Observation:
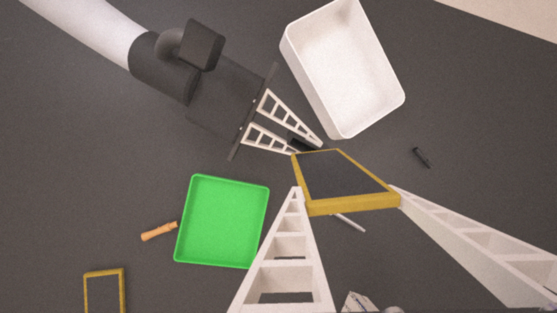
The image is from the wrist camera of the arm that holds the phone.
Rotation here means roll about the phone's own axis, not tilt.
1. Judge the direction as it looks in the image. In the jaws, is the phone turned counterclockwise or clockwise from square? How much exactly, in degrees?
Counterclockwise, 6 degrees

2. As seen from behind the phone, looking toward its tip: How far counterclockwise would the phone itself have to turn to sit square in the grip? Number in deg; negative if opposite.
-6

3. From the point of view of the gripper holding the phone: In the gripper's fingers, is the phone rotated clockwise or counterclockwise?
Counterclockwise

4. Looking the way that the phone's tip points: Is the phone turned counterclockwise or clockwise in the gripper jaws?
Counterclockwise
